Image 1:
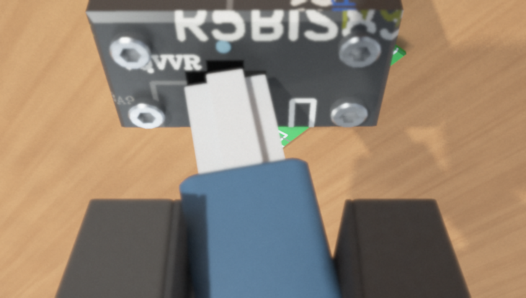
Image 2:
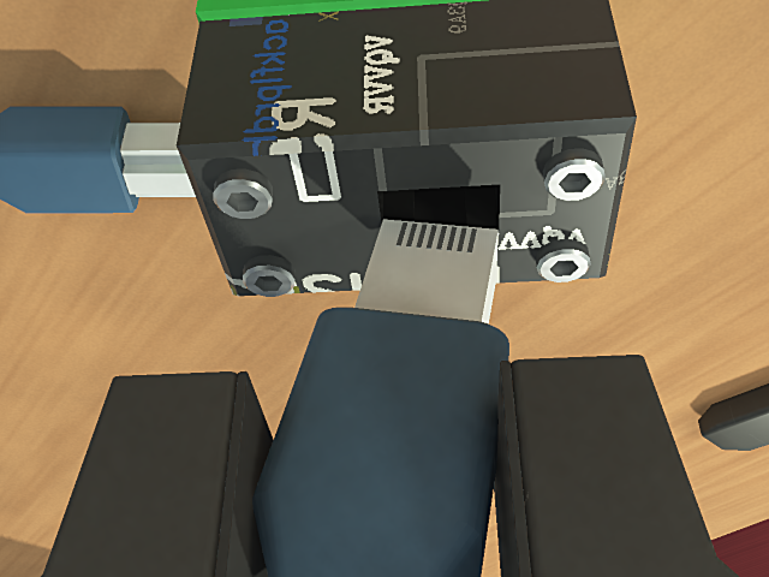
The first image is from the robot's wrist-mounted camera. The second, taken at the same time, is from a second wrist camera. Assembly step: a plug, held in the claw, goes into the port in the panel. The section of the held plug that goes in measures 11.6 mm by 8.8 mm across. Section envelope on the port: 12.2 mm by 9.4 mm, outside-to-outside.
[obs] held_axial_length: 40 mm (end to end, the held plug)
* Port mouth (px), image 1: (226, 87)
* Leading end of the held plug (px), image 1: (225, 92)
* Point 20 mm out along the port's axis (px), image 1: (221, 196)
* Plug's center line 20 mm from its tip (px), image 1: (250, 217)
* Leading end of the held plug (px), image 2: (441, 247)
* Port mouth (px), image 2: (439, 211)
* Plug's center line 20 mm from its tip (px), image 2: (403, 398)
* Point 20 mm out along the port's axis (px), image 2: (448, 381)
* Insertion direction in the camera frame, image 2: [0.00, -0.81, 0.59]
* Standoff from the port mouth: 3 mm
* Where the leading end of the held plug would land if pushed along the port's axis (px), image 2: (439, 224)
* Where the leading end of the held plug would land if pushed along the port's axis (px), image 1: (226, 77)
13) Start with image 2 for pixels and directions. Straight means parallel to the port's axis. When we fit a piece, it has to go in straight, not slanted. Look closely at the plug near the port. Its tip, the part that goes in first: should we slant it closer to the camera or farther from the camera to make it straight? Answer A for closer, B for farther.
A
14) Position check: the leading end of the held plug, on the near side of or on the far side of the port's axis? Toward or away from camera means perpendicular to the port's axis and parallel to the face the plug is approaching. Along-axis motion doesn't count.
Far side
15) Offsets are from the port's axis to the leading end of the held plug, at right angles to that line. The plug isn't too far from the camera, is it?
Yes, it is.
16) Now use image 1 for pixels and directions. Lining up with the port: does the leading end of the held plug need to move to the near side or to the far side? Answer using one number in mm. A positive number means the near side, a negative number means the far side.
-2
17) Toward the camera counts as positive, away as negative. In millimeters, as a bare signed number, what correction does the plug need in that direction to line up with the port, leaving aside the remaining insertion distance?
-2
